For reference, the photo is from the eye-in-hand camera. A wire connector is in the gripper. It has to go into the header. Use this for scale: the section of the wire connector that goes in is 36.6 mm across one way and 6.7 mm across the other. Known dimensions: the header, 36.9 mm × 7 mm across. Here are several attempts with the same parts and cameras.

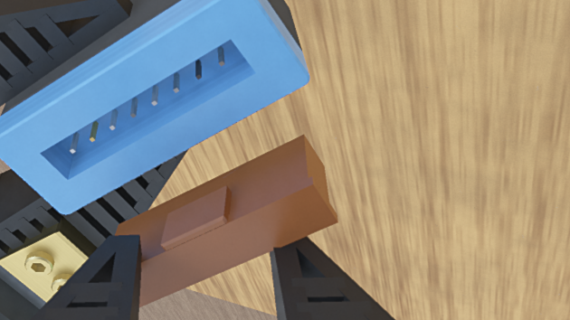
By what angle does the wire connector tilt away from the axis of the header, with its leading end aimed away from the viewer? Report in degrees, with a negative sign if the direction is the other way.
8
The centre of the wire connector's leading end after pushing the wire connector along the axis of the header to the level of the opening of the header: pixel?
(216, 191)
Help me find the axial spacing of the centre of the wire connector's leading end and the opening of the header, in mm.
1.0

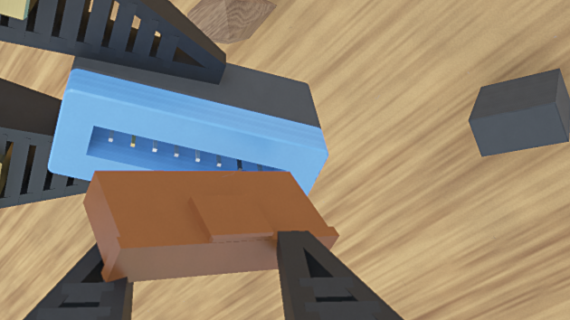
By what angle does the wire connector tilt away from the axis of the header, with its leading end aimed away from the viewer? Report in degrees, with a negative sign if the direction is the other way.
-7
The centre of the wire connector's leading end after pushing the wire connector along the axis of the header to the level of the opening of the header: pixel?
(192, 137)
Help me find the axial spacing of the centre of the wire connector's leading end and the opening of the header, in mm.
12.8

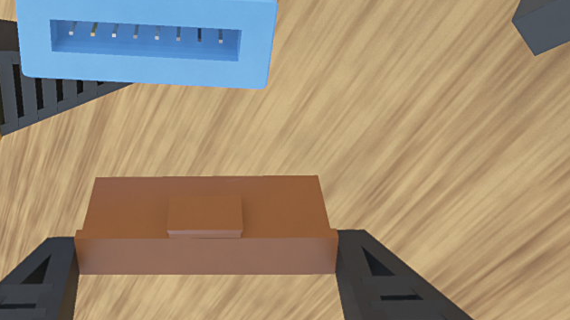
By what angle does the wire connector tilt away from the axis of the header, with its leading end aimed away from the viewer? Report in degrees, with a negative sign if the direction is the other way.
2
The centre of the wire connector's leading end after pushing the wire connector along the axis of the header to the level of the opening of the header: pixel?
(204, 100)
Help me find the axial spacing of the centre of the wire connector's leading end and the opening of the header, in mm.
28.7
